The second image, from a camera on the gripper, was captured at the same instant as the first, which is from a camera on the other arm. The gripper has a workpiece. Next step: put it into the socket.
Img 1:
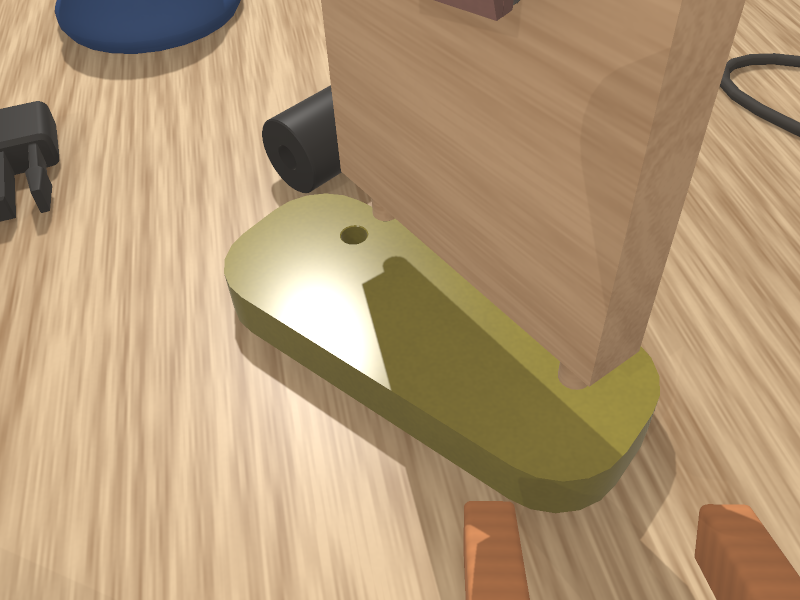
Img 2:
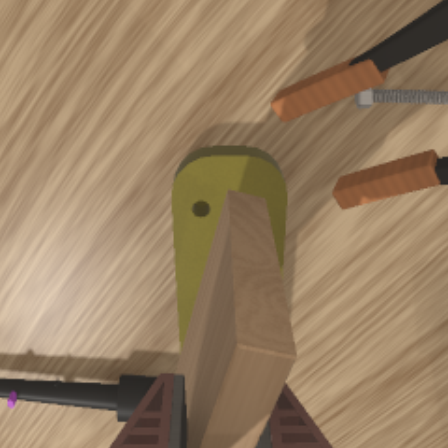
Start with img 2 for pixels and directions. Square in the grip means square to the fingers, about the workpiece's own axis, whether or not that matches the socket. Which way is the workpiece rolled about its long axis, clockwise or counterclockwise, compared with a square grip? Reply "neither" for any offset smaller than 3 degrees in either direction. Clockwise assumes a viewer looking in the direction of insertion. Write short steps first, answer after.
Across its leading end, its midline runs from (208, 273) to (224, 276)
Square in the fingers, that would run from (208, 274) to (224, 274)
So it's rolled about 15° clockwise
Answer: Clockwise
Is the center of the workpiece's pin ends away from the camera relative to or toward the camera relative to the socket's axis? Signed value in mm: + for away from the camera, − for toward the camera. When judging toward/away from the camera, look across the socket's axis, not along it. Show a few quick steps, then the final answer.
Img 2: leading end at (216, 274), socket at (203, 280)
Img 1: leading end at (470, 288), socket at (454, 287)
Let g be the gap along the axis, d the offset away from img 2's camera, and s the offset to the right in img 2
s ≈ 3.8 mm
In img 2 it looks -1.6 mm out along the axis: 0.51 g + 0.86 d - 0.02 s = -1.6
In img 1 it looks 2.4 mm across the axis (right is positive): -0.81 d - 0.59 s = 2.4
Solving: g = 6.7 mm, d = -5.7 mm
Answer: -5.7
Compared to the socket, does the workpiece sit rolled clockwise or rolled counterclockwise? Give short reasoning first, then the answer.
Across its leading end, its midline runs from (208, 273) to (224, 276)
Matched to the socket, that would run from (208, 274) to (224, 274)
So it's rolled about 15° clockwise
Answer: Clockwise
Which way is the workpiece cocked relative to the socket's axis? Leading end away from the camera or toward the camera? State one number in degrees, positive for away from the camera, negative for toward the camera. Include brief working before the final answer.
Leading end at (216, 274)
50 mm back along its center line: (217, 399)
If it were straight, that would be at (217, 399)
The difference has a component of 0.0 px toward the camera
At about 3.57 px/mm, that's 0.0 / 3.57 = 0.0 mm
Its tail end leans asin(0.0 / 50) = 0° that way
Answer: 0
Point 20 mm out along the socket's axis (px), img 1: (456, 196)
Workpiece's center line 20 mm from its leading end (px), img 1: (474, 188)
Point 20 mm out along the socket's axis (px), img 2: (201, 319)
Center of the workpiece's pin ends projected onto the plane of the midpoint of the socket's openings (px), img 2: (216, 263)
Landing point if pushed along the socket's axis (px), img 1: (469, 316)
